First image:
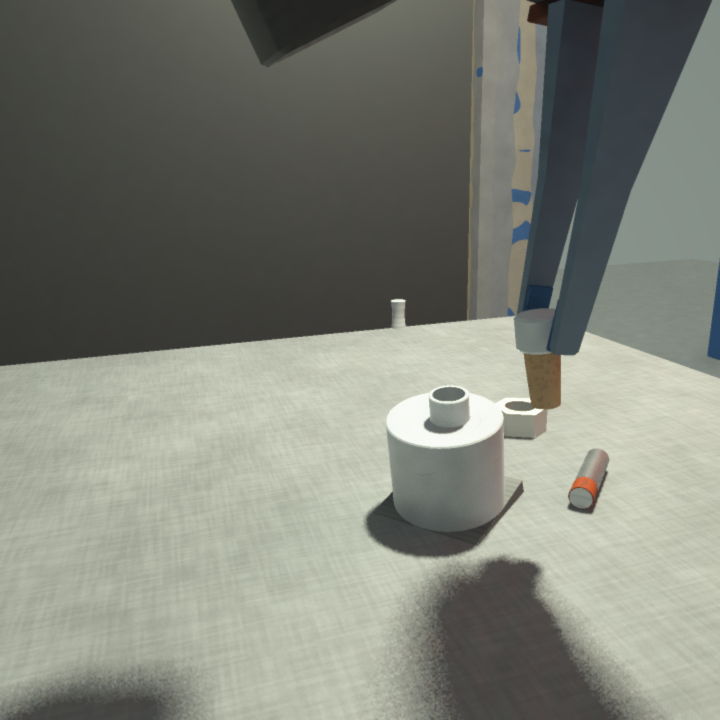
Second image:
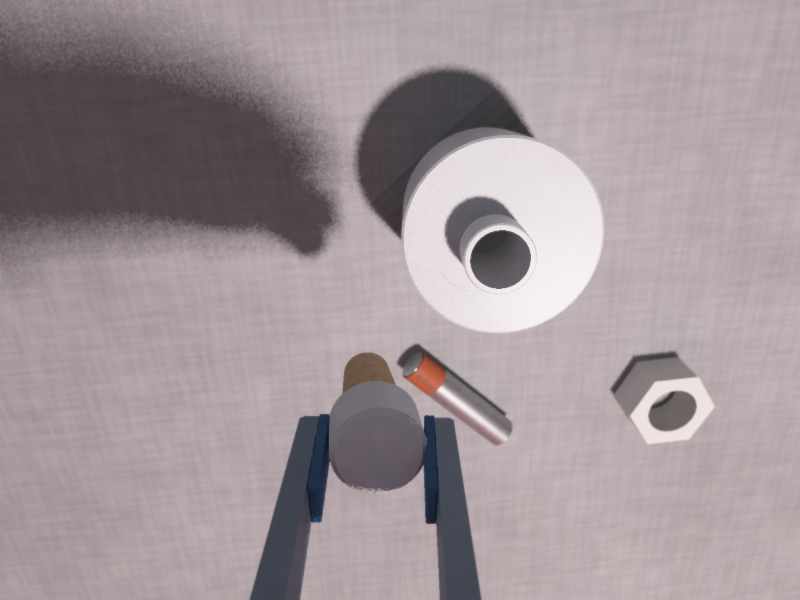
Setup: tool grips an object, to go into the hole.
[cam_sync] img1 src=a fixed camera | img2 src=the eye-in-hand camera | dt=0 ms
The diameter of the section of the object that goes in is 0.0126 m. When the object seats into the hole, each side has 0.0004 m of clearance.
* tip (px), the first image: [545, 404]
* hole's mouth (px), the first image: [448, 394]
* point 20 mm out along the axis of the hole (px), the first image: [445, 348]
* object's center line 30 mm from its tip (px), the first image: [539, 325]
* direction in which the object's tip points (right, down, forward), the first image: [0.15, 0.95, 0.27]
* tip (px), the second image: [366, 373]
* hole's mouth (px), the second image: [500, 259]
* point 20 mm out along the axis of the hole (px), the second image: [515, 286]
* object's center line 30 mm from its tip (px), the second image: [377, 442]
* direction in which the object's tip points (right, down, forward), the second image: [-0.12, -0.31, 0.94]
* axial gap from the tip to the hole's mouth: 3.3 mm
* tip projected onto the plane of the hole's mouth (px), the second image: [367, 367]
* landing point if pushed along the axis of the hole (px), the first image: [545, 412]
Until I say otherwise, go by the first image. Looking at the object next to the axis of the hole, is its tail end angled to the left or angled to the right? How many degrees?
left, 3.7 degrees
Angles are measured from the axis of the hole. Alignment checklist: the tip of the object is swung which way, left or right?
right
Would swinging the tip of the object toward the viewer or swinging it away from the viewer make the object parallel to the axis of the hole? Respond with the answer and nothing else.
away
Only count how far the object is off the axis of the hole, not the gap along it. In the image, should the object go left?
Yes
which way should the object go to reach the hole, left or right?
left
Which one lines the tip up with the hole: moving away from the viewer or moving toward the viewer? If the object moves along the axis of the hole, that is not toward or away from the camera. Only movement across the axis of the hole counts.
away
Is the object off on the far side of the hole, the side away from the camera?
No
